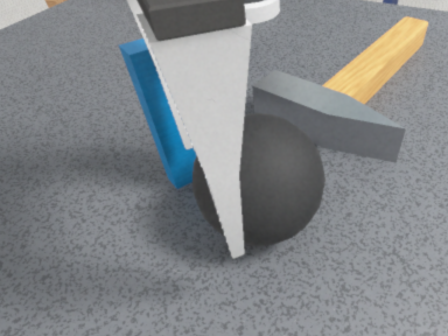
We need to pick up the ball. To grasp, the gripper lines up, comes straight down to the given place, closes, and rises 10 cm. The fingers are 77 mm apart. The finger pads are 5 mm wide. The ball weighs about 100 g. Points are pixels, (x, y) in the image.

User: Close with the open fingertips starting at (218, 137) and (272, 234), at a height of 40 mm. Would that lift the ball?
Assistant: Yes
